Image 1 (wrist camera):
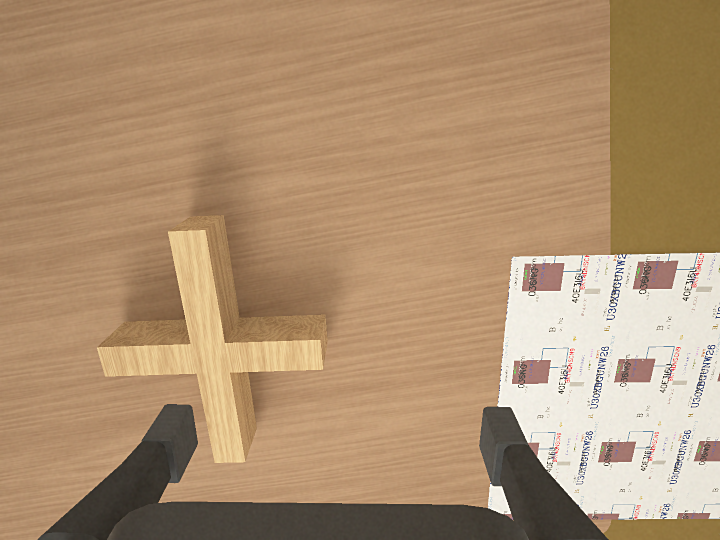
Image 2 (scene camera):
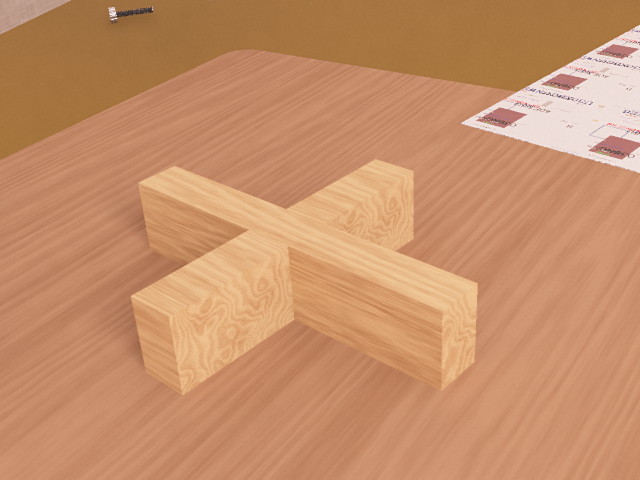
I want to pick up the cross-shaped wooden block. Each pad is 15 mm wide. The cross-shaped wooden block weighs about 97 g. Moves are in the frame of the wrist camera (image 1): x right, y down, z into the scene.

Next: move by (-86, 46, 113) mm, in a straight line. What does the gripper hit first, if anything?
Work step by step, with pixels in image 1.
Path of the gripper's tip: (337, 426) to (201, 439)
Height above the table: 129 mm to 41 mm
Nothing is in the way.
Answer: Nothing
